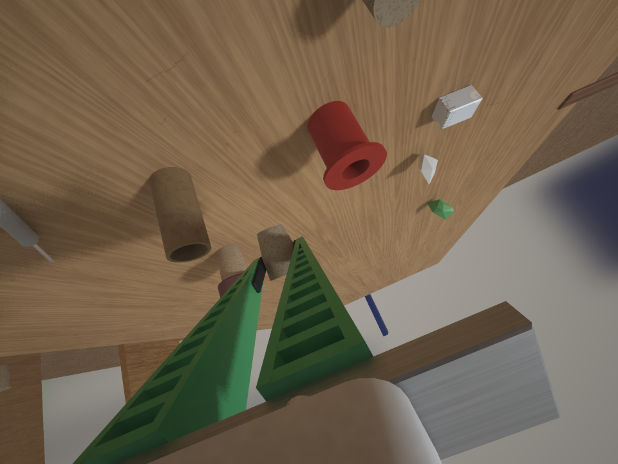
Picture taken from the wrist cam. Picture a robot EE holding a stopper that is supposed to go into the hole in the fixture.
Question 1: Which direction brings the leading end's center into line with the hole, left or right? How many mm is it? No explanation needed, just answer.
Left, 37.5 mm
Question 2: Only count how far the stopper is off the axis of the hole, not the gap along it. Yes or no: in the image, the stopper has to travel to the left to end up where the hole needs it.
Yes
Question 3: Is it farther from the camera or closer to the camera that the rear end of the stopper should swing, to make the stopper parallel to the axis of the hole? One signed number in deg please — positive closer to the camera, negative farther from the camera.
16
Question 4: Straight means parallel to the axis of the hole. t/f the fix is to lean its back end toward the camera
true
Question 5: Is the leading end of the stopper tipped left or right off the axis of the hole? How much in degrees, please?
Left, 4°
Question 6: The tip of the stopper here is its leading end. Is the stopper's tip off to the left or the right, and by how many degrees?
The left, 4°
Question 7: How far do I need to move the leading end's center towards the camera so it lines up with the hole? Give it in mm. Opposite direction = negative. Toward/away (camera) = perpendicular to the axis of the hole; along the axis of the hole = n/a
-6.8
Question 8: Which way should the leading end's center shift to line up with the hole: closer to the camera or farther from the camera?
Farther
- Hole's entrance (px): (189, 252)
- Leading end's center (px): (269, 229)
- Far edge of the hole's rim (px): (193, 258)
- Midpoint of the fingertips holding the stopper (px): (280, 252)
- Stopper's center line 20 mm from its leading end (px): (285, 268)
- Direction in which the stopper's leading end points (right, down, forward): [-0.39, -0.92, 0.07]
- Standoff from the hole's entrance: 3.6 mm
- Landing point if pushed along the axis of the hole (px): (266, 223)
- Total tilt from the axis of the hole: 17°
